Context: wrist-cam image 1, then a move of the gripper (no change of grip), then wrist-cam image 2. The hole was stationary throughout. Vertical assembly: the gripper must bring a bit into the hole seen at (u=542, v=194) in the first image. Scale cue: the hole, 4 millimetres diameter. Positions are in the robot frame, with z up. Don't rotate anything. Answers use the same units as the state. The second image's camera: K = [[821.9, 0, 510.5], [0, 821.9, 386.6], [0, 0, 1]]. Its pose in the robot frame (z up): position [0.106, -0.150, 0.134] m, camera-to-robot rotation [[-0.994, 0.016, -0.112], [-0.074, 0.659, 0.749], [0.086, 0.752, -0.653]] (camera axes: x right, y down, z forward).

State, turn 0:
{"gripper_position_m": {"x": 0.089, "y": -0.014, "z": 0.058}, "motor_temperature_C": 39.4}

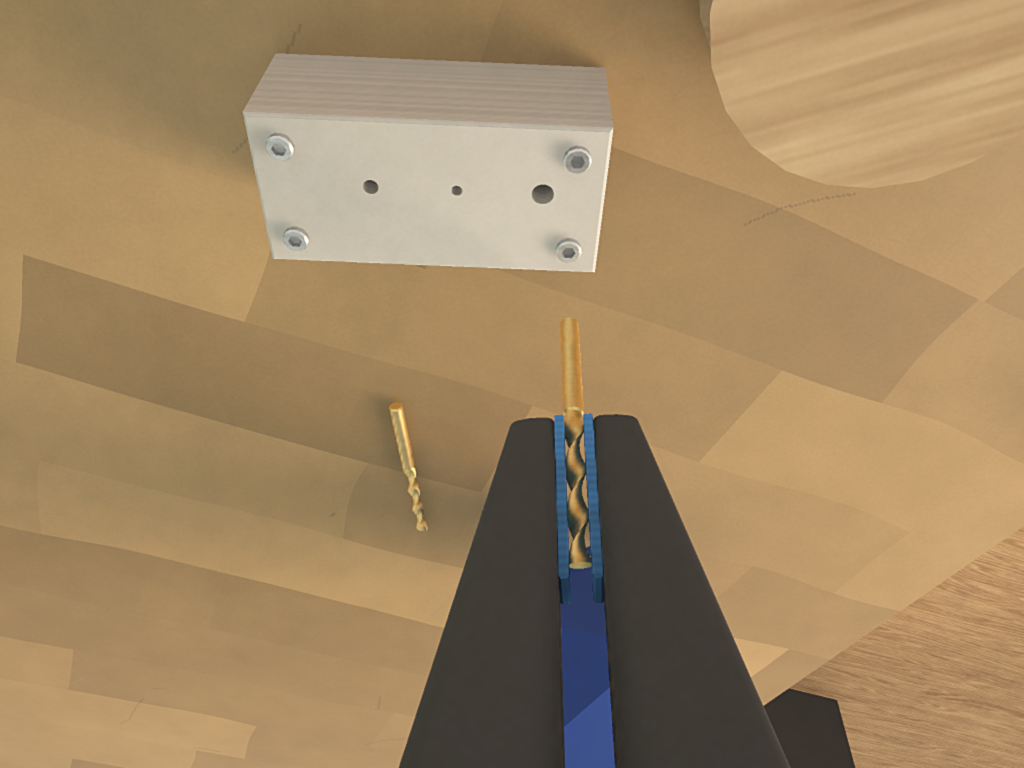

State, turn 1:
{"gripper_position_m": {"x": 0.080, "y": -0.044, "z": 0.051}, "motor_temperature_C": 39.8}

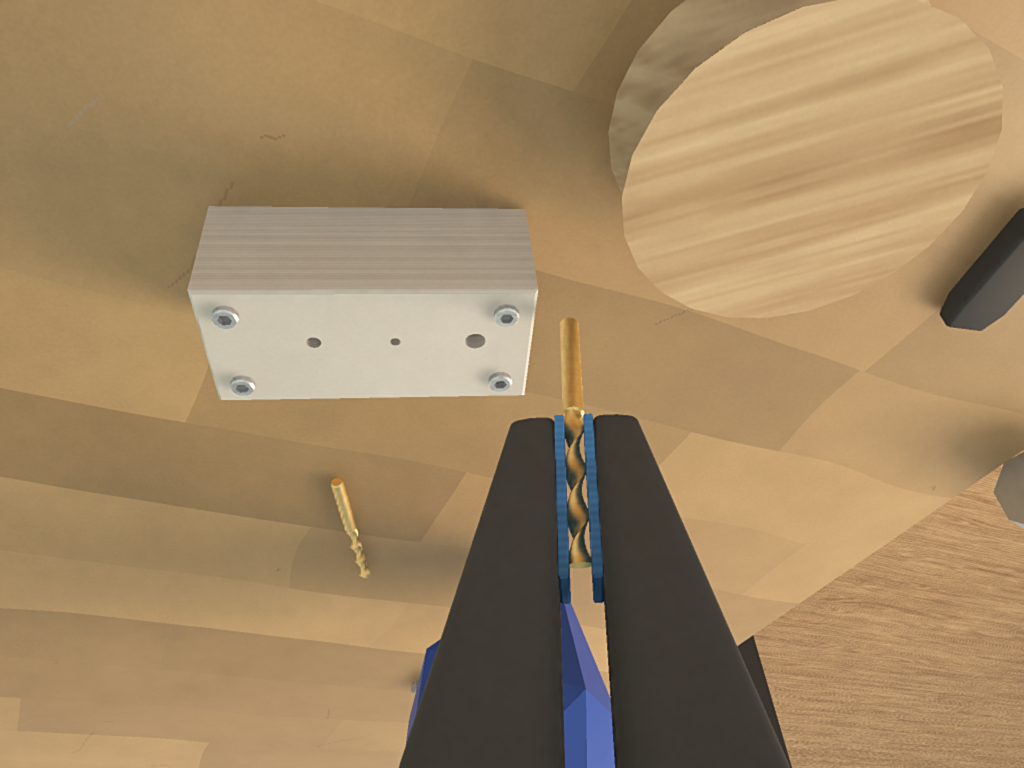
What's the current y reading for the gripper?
-0.044

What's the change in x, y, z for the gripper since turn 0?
{"x": -0.009, "y": -0.030, "z": -0.007}
